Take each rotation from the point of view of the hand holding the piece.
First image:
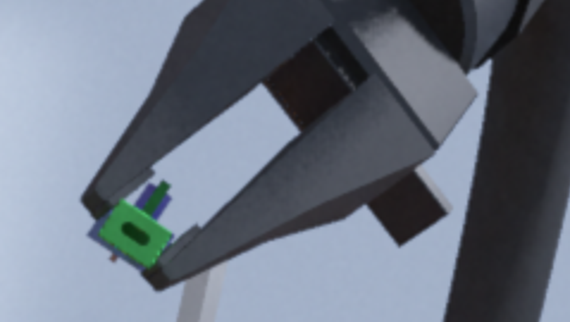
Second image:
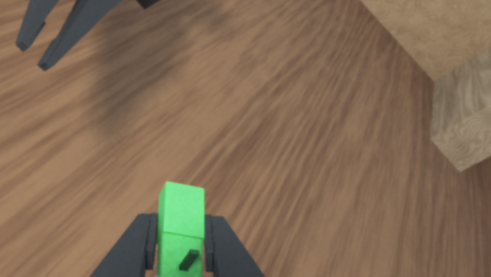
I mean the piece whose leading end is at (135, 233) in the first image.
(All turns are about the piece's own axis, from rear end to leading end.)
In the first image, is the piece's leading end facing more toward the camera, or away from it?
toward
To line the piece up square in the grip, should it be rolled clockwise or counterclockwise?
counterclockwise
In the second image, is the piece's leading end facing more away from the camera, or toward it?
away
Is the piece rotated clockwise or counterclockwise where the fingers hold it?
clockwise
